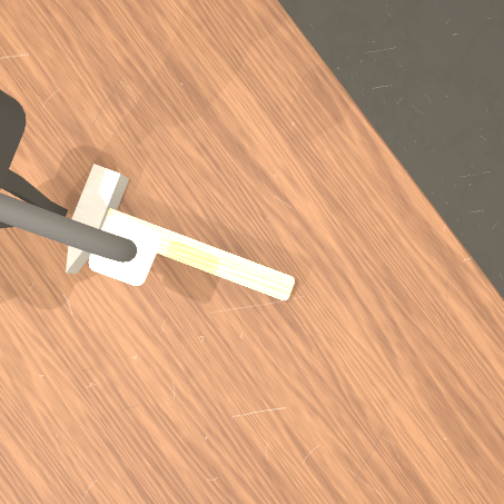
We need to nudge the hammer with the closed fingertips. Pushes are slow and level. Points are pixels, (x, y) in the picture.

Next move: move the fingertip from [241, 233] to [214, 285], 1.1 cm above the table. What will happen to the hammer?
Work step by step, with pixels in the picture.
In the picture, it goes mostly down.
The center of mass is at [106, 216].
The push's line passes right of the center of mass.
Pushing down, right of the center of mass, turns it clockwise.
Answer: It slides, and turns clockwise by about 20° (seen from above).
